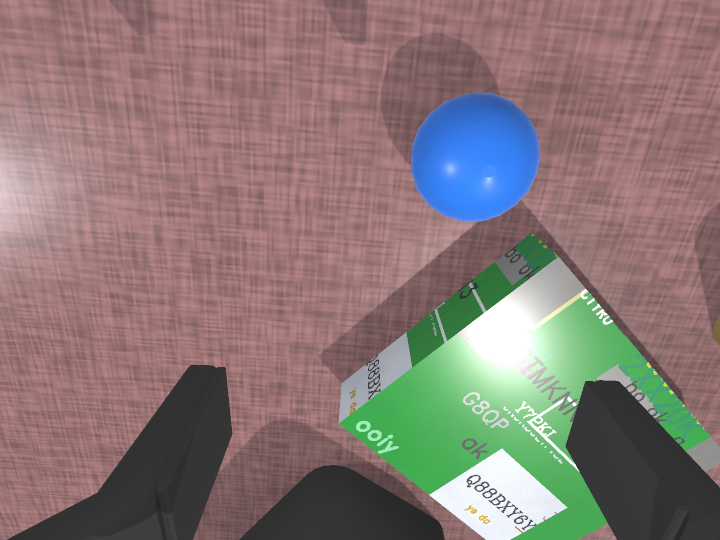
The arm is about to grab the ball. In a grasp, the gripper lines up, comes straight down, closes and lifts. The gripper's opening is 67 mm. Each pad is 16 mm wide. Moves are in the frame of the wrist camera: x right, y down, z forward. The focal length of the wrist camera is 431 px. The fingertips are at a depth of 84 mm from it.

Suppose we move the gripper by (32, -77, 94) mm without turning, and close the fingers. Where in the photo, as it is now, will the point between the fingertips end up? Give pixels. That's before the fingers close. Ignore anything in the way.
(458, 147)

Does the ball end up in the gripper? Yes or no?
Yes
